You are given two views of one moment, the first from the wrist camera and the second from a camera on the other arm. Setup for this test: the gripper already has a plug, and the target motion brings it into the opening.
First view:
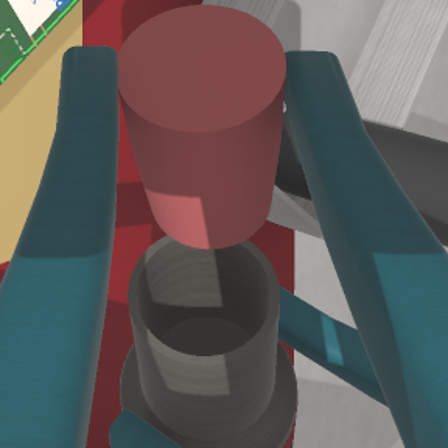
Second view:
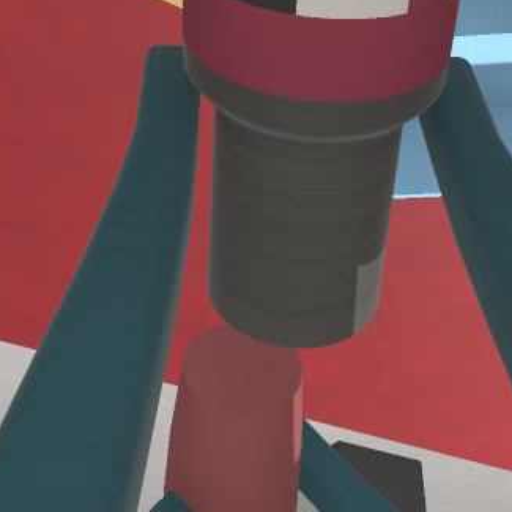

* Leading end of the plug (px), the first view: (210, 197)
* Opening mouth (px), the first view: (203, 292)
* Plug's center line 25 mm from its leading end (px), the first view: (200, 74)
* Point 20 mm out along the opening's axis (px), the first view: (199, 218)
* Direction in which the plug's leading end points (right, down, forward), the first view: [0.12, 0.67, 0.73]
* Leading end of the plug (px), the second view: (242, 366)
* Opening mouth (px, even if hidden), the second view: (292, 286)
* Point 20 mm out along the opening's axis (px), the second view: (281, 402)
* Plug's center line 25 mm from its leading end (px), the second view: (231, 487)
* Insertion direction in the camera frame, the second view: [0.04, -0.89, -0.46]
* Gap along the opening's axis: 16.0 mm
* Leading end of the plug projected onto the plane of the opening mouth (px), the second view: (248, 273)
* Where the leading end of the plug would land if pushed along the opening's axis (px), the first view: (212, 256)
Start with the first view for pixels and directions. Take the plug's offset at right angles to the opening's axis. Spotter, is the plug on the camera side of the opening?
No
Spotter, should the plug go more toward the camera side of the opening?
Yes
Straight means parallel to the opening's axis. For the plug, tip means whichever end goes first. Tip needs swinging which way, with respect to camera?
Away from the camera.
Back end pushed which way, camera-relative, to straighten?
Toward the camera.
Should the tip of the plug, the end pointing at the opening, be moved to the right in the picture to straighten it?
No
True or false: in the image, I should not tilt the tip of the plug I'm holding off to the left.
False
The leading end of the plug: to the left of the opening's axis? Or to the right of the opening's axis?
Right
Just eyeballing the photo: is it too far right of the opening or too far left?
It's too far right.
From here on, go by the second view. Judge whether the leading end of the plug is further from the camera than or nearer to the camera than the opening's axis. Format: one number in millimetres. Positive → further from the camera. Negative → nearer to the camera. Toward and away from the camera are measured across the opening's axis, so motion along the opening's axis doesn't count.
+1.7
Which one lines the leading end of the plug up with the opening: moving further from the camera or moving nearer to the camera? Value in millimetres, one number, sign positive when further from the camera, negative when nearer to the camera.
-1.7
